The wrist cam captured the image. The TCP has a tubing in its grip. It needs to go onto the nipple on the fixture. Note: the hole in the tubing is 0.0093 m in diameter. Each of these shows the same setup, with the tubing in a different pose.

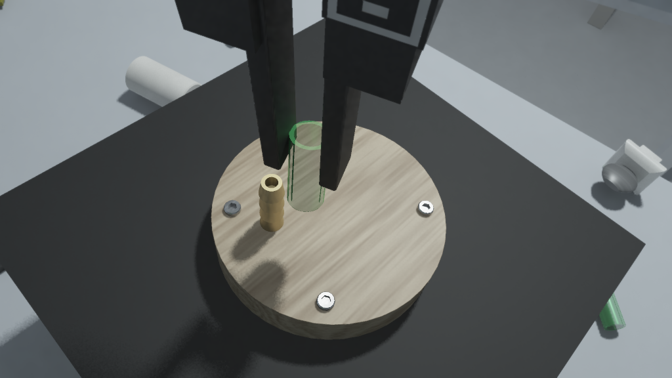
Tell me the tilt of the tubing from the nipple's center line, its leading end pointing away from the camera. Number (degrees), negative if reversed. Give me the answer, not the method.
-7

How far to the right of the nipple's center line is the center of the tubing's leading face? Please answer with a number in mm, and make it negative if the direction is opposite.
11

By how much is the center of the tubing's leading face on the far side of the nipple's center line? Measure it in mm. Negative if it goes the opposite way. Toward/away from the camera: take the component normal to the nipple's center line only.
-7

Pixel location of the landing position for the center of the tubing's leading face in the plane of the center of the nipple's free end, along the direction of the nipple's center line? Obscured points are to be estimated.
(305, 201)

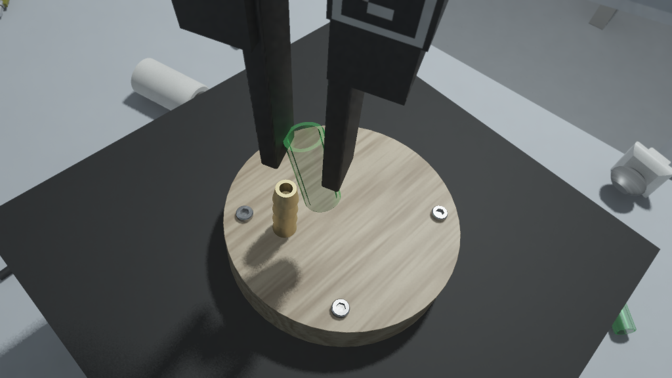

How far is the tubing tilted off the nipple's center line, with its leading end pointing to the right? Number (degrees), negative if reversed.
16

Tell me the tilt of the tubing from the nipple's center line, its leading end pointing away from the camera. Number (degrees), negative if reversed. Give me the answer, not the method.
-5

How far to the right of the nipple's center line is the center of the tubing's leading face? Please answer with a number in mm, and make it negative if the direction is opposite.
12

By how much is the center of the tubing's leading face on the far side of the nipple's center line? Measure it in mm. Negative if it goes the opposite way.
-4

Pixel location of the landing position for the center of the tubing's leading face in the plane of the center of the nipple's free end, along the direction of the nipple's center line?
(322, 200)

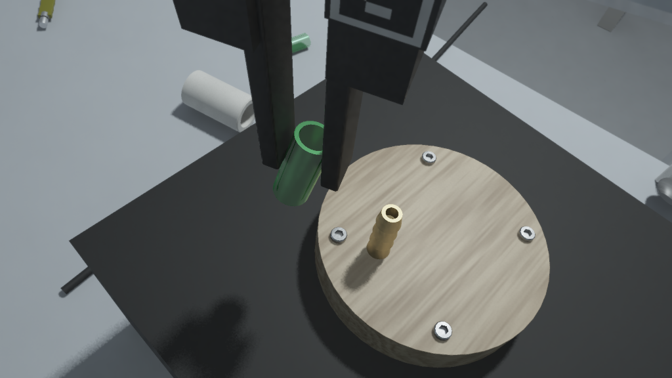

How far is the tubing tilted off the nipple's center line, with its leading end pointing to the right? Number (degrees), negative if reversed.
-12

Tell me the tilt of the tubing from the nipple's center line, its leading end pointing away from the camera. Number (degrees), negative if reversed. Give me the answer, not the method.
-3

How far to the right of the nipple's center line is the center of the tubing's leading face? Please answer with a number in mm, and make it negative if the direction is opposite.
-34

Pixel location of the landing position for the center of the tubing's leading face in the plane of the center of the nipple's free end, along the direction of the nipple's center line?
(290, 198)

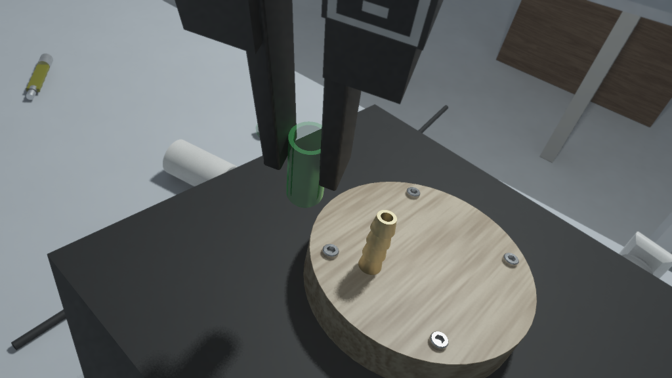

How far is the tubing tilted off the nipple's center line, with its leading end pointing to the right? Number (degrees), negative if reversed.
1

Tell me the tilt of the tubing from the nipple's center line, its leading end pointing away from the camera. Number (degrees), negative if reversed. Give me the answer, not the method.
16

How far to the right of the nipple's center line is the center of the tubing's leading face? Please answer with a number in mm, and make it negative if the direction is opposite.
-28

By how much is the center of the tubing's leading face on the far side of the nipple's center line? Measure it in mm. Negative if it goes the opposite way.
-7

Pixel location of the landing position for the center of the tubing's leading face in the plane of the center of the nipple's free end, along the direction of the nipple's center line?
(301, 207)

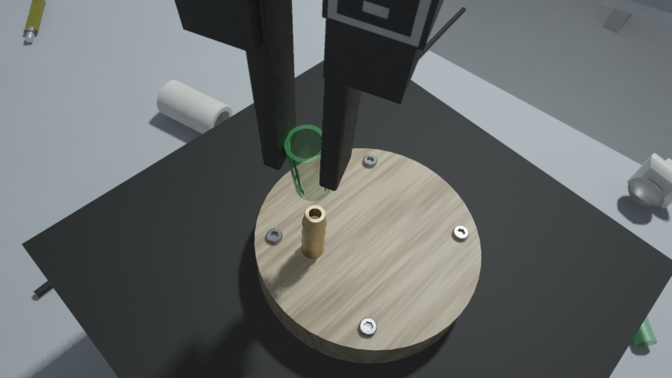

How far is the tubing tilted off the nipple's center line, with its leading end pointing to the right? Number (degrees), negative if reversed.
6

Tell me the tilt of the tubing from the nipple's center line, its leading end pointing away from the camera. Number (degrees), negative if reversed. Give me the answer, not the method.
11

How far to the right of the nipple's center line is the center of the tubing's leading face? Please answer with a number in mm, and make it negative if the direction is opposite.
-1

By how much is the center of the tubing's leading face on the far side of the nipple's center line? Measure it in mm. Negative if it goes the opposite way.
3

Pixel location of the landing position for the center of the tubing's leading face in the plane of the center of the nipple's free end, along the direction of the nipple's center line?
(311, 206)

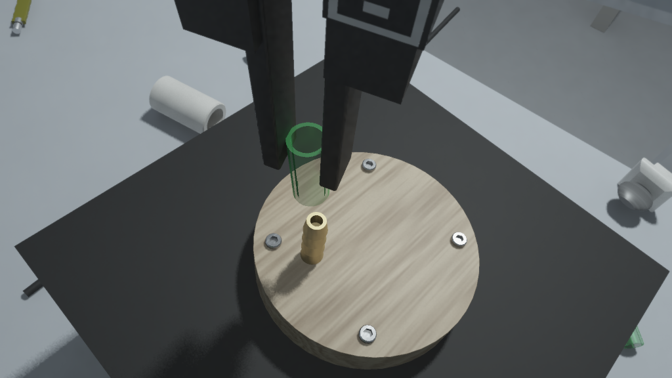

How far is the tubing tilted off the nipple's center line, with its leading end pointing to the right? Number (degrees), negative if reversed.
5

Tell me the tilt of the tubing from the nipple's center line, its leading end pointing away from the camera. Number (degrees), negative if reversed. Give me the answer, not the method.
3

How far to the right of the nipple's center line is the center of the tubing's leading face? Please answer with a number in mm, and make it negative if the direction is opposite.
-3

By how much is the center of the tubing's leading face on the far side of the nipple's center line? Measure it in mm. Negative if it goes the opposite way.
3

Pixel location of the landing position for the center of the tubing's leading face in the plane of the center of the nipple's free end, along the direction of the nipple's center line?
(308, 211)

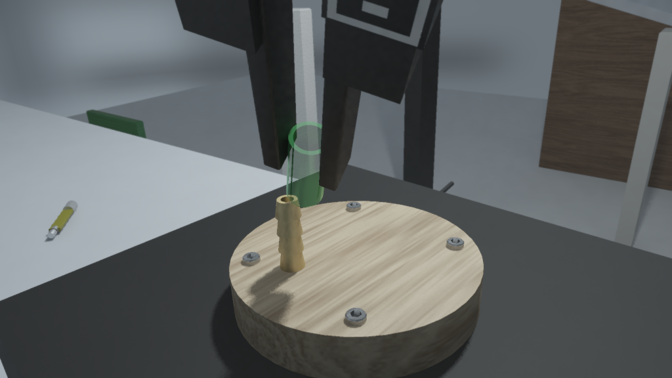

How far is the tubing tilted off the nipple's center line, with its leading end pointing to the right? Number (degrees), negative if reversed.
-4

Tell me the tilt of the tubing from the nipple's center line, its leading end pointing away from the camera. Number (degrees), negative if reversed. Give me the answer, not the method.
33

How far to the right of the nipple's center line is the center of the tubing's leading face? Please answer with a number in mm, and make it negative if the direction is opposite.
6

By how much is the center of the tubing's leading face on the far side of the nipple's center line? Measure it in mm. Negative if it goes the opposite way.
-3

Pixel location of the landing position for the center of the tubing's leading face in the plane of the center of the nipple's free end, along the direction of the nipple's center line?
(305, 201)

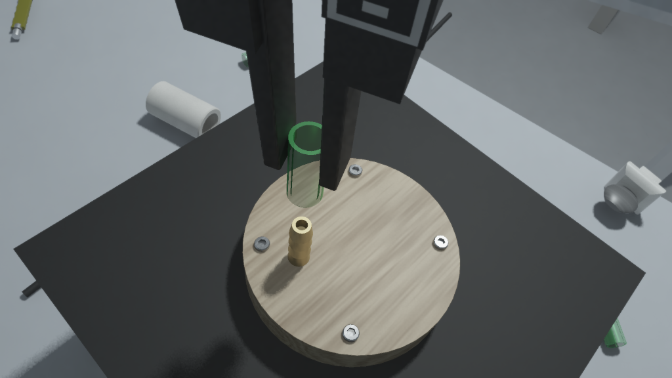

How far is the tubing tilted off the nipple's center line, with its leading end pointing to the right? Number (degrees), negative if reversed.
0

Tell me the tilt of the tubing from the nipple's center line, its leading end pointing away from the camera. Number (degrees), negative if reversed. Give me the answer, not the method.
0

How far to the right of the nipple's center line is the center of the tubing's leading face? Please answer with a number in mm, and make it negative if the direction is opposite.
0

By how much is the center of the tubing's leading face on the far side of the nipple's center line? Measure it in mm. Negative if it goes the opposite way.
0

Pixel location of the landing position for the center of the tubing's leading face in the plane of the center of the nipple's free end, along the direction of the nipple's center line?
(301, 224)
